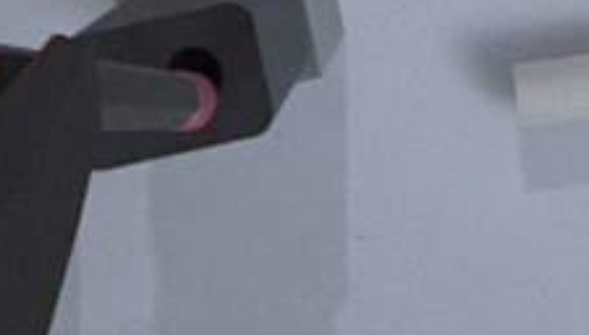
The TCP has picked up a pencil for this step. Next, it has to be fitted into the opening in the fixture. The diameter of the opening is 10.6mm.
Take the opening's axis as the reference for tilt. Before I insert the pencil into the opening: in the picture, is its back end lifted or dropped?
Lifted
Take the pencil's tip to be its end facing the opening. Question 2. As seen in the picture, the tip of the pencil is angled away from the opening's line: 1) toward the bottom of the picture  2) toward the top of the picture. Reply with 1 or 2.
1
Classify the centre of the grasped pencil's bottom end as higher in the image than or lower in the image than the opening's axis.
Lower
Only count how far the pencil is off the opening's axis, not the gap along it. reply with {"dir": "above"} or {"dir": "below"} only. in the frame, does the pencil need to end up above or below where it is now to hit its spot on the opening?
{"dir": "above"}
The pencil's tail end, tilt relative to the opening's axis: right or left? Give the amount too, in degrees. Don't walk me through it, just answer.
0 degrees
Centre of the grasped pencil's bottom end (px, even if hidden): [189, 101]
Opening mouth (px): [192, 76]
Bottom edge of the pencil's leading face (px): [188, 124]
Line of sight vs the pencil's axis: 14 degrees
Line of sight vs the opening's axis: 21 degrees
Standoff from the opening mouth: 4.8 mm
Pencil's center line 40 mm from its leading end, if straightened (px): [118, 185]
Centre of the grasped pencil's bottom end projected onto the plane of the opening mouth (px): [196, 93]
